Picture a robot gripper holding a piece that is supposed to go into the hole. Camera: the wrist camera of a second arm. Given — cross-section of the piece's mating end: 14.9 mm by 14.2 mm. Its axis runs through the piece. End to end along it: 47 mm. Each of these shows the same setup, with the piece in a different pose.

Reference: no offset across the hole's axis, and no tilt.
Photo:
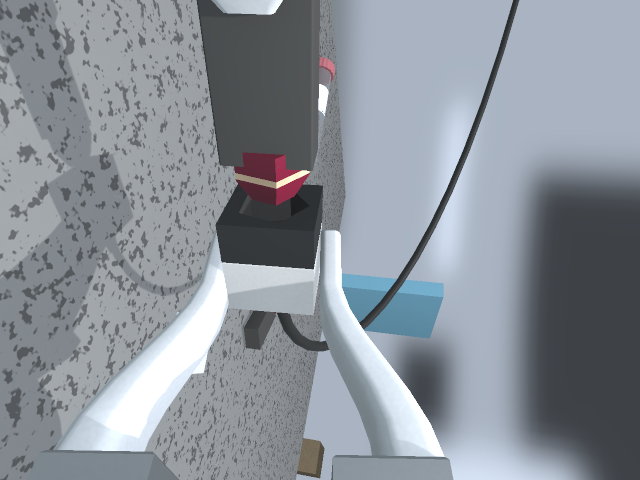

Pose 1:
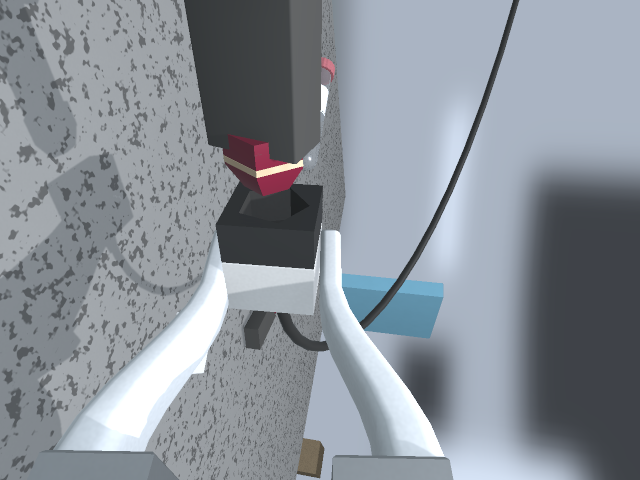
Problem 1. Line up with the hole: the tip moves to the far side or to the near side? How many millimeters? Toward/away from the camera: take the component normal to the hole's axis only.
Far side, 4 mm

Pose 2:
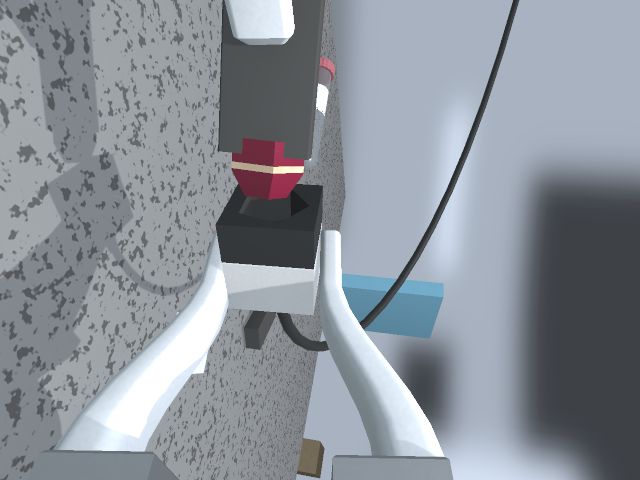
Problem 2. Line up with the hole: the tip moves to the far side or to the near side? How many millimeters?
0 mm
